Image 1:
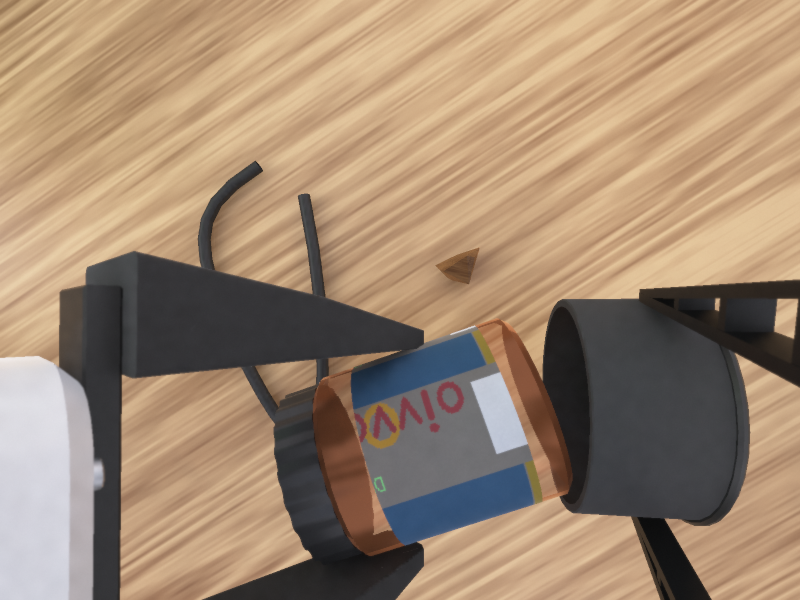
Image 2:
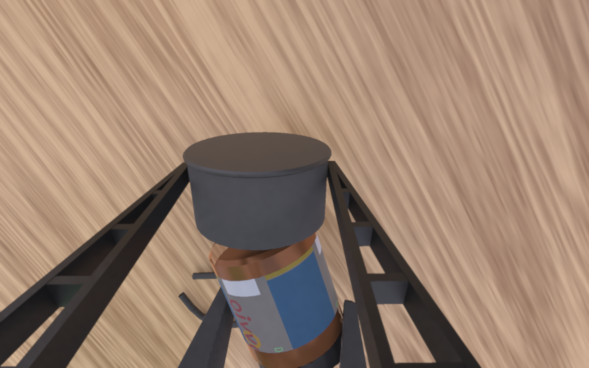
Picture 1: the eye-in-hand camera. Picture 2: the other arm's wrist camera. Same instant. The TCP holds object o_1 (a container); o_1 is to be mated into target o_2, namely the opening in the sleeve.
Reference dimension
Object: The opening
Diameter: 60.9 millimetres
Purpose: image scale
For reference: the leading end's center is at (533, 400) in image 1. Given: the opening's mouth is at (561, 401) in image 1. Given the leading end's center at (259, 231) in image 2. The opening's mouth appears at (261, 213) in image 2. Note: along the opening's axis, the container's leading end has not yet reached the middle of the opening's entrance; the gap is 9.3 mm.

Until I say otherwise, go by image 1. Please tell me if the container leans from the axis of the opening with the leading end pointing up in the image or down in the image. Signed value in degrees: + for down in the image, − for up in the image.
-19.6
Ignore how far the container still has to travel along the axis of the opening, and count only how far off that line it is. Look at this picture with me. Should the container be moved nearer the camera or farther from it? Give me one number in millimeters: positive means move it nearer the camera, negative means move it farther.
-2.9 mm
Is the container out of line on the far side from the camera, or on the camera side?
On the camera side, 2.9 mm.
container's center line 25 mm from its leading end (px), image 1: (458, 424)
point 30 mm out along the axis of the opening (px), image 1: (467, 398)
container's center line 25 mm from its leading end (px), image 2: (274, 271)
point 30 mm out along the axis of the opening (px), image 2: (263, 260)
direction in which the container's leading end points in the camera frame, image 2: [-0.30, -0.92, -0.25]
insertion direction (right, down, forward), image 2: [0.01, -0.92, -0.38]
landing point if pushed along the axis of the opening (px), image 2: (258, 215)
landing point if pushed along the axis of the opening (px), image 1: (563, 400)
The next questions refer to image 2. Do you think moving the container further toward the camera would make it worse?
Yes
